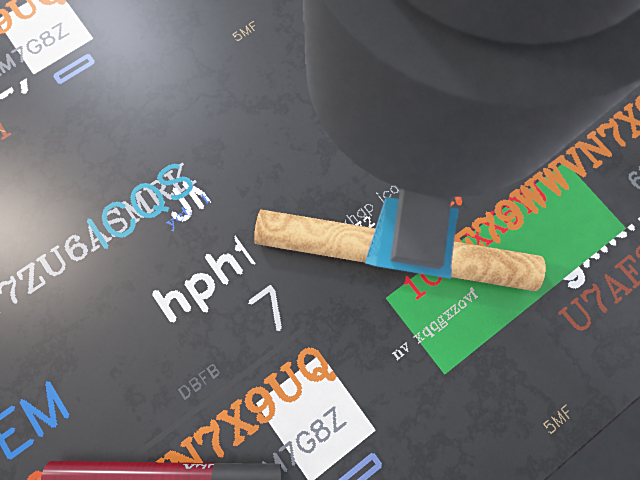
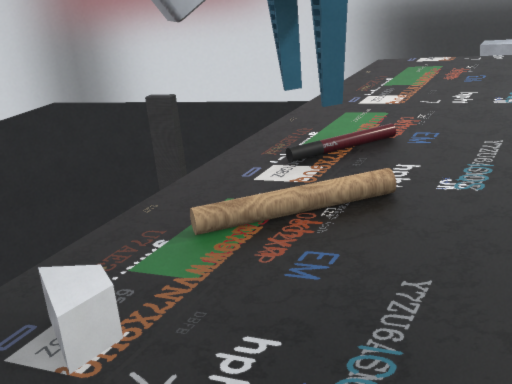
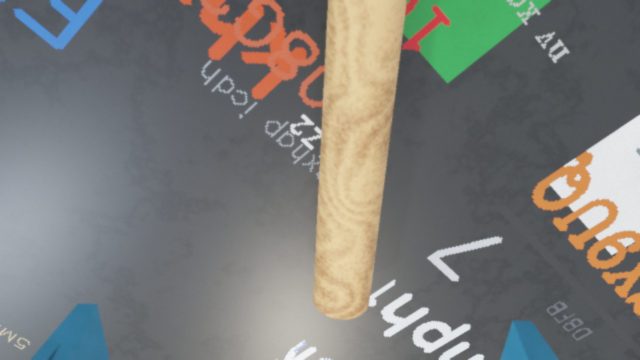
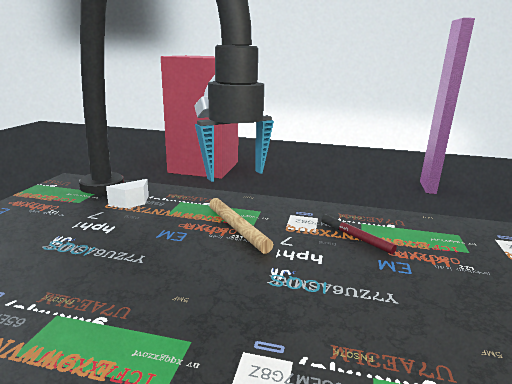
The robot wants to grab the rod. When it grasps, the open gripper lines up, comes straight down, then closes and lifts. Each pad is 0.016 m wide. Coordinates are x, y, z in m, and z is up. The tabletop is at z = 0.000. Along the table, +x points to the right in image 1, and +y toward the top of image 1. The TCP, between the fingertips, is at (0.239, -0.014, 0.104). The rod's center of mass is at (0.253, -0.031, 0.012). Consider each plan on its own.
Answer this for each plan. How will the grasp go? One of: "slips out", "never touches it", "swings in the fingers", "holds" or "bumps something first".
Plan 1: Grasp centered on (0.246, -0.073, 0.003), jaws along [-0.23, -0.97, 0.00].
bumps something first
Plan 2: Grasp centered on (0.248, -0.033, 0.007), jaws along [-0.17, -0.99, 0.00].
holds
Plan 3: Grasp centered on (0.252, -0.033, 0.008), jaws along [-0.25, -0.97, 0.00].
holds
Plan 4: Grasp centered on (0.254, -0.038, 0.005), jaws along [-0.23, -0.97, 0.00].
holds
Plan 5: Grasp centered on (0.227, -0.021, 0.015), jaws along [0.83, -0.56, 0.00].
bumps something first
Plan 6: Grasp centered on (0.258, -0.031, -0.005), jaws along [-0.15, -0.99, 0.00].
bumps something first
